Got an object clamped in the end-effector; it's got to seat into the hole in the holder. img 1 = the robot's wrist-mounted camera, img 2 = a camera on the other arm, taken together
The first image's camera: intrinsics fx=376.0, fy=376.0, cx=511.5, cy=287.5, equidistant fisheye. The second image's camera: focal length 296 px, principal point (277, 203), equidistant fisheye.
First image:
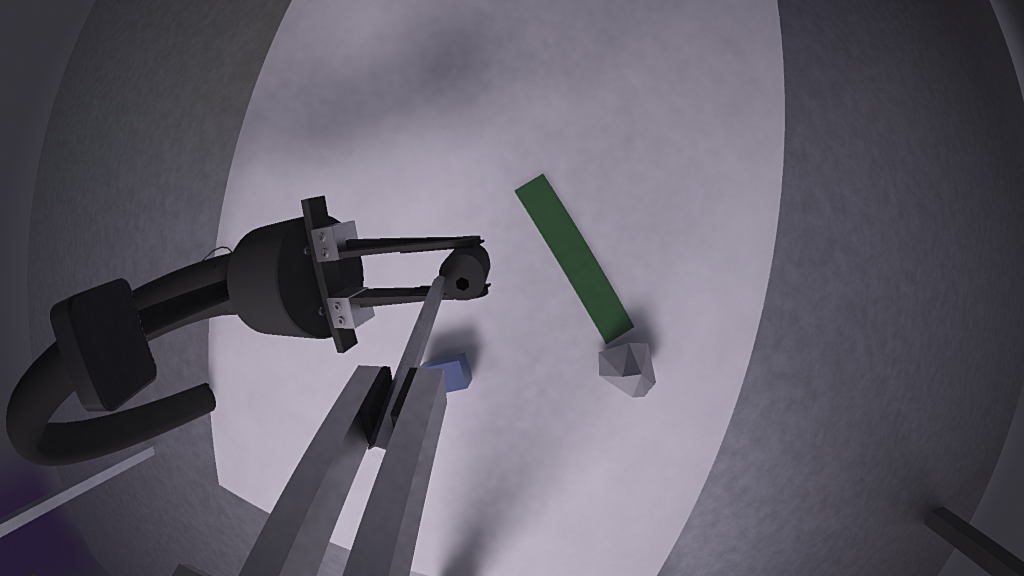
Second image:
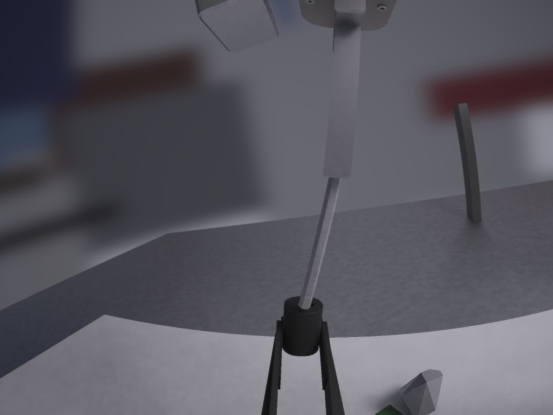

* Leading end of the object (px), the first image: (440, 281)
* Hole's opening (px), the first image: (462, 284)
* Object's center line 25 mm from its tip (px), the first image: (428, 314)
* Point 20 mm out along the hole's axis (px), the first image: (453, 300)
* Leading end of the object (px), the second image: (304, 306)
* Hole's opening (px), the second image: (308, 304)
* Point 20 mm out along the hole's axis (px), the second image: (311, 266)
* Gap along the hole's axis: 2.8 mm
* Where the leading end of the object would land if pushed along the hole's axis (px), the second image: (303, 312)
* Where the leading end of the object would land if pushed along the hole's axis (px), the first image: (442, 279)
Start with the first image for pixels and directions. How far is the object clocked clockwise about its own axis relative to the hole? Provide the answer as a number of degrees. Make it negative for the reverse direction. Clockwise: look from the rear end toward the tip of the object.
-3
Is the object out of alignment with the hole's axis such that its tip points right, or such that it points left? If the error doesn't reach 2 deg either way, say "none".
none
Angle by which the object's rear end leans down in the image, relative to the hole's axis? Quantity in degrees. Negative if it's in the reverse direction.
+10
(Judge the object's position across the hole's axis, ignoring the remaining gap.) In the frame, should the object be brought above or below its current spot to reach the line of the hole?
Below
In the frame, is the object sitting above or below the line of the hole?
Above
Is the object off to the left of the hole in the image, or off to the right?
It's off to the left.
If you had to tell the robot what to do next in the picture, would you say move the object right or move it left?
I'd say move it right.
